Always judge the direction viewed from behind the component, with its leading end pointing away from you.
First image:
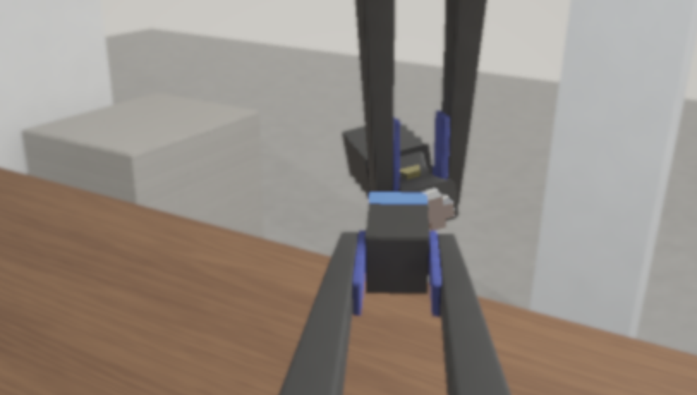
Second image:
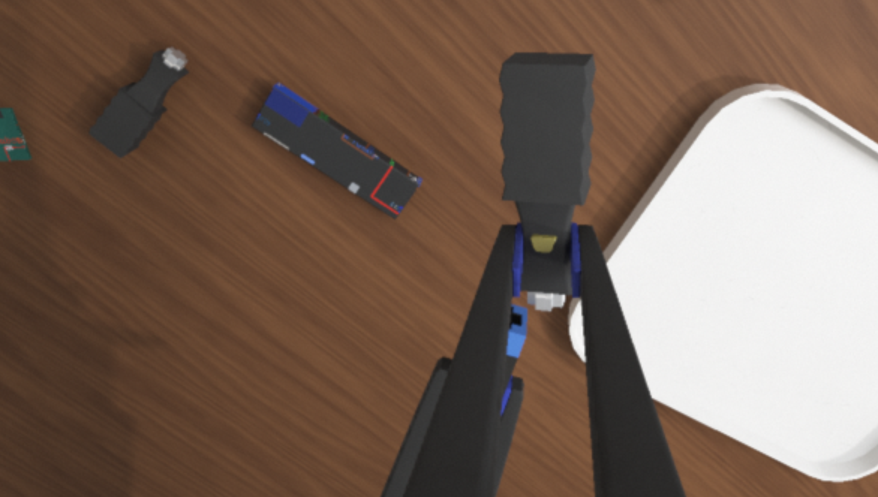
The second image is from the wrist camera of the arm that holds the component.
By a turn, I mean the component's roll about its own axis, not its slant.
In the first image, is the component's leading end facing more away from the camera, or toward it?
Toward
